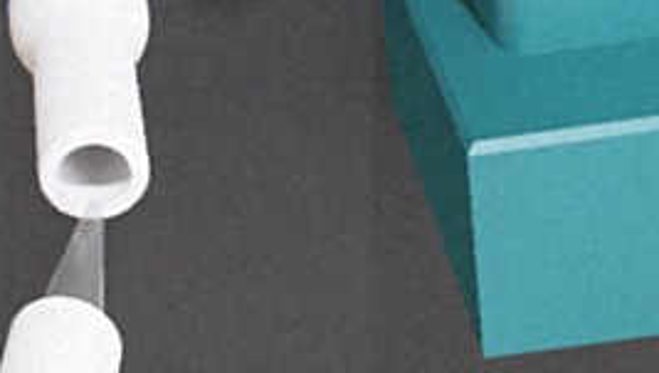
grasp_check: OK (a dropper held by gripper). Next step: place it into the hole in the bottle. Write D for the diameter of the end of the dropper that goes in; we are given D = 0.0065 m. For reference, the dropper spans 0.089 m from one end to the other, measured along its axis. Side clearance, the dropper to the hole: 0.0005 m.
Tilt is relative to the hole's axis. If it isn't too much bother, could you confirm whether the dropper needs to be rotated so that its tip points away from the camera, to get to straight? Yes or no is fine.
No

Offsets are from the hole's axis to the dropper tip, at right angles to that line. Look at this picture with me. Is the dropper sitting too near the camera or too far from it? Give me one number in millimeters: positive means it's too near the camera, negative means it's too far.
-2.1 mm

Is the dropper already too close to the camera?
No

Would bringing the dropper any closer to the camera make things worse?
No

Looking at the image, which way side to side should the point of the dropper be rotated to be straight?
Left
